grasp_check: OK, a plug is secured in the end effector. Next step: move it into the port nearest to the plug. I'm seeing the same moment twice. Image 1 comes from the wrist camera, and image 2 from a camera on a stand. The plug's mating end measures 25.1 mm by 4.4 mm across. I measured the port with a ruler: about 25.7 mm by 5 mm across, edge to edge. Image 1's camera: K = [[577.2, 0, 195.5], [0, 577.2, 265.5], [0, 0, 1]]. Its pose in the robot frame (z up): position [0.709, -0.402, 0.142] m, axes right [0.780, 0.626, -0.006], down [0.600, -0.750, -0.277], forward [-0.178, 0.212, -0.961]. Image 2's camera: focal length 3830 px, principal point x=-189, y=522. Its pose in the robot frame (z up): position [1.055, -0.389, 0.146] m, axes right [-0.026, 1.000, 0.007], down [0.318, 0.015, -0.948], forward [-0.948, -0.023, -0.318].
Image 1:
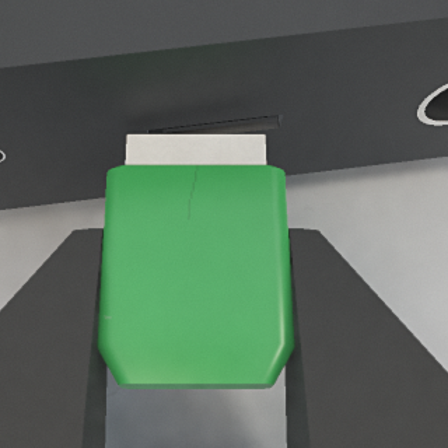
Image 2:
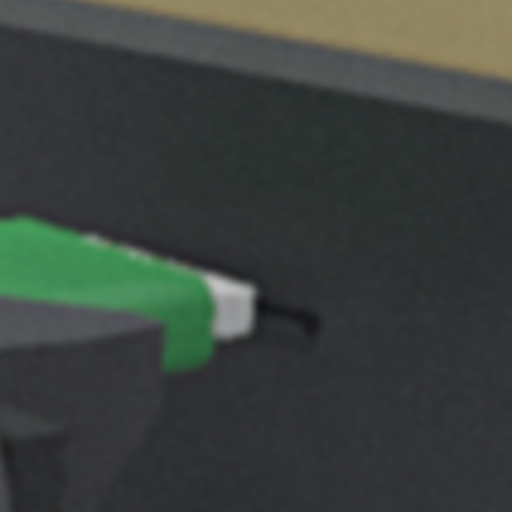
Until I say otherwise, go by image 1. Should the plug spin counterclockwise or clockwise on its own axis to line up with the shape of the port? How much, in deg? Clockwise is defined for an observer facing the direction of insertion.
Counterclockwise, 1°

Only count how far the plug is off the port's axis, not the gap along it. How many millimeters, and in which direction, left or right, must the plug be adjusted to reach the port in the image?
4.0 mm, right

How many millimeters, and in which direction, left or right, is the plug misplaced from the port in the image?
4.0 mm, left

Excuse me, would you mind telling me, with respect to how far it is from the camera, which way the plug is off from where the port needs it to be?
Too near the camera

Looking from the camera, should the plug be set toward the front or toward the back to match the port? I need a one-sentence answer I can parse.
It should be set toward the back.

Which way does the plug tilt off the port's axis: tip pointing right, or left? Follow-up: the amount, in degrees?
Right, 7°

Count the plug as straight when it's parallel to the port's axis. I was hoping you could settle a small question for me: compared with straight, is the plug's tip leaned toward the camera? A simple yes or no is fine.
No

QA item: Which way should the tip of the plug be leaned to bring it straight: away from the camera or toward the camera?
The tip should be leaned 3° toward the camera.
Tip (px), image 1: x=196, y=140
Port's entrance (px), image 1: x=215, y=128
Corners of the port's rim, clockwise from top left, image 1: x=147, y=130, x=283, y=114, x=280, y=127, x=149, y=143
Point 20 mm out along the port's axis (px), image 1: x=230, y=226
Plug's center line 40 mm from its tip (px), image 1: x=196, y=355
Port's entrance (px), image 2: x=219, y=313
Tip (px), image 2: x=167, y=283
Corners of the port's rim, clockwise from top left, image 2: x=124, y=265, x=320, y=314, x=318, y=362, x=123, y=312
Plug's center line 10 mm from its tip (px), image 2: x=93, y=293
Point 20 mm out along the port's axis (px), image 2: x=89, y=350
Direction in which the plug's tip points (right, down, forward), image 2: [0.79, -0.14, 0.59]
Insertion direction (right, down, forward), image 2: [0.71, -0.22, 0.67]
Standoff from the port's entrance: 0.0034 m
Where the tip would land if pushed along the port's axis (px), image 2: x=189, y=277
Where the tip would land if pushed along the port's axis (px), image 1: x=193, y=123

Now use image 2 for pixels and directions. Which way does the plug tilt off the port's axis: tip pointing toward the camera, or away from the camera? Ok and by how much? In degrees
Toward, 6°

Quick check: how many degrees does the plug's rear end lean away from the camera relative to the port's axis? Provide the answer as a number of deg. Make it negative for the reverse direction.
6
